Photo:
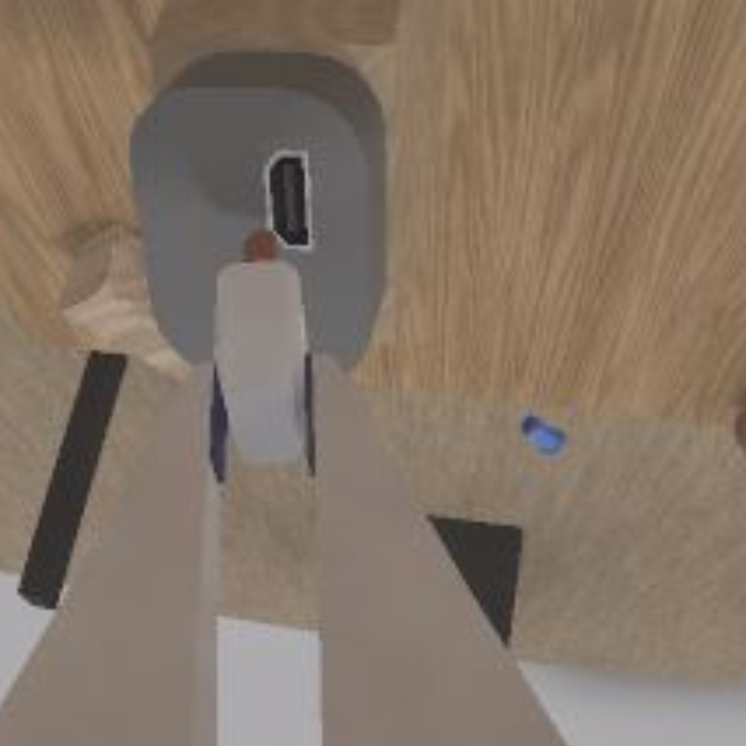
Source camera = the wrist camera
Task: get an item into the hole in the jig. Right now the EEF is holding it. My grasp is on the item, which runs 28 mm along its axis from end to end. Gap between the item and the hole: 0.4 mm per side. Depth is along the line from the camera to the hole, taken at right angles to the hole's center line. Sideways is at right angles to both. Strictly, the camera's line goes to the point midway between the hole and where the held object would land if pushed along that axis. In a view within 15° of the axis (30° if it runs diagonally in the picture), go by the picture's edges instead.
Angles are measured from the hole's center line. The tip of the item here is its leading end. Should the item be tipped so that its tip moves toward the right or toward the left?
Its tip should move toward the right.
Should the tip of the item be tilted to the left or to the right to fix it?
The tip should be tilted to the right.
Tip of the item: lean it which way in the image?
Right
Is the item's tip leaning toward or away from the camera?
It's leaning toward the camera.
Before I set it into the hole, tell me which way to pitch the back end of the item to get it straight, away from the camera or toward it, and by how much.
Toward the camera by 7.6°
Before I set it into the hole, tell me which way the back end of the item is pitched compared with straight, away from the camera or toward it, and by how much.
Away from the camera by 7.6°
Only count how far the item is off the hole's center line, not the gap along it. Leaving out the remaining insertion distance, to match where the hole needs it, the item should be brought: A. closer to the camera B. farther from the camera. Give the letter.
A
